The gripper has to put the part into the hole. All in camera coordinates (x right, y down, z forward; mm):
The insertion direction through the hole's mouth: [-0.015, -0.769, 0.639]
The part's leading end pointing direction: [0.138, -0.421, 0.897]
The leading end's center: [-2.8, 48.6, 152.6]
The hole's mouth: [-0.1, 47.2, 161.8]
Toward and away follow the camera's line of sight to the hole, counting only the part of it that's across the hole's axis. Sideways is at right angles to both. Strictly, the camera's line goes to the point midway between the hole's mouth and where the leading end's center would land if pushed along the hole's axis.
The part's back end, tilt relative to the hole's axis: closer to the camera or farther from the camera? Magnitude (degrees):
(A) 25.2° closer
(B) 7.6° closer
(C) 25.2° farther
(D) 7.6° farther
A

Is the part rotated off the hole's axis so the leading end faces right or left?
right

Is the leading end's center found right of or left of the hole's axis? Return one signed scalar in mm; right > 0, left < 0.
-2.8

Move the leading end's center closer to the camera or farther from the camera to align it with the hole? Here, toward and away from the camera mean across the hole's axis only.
farther
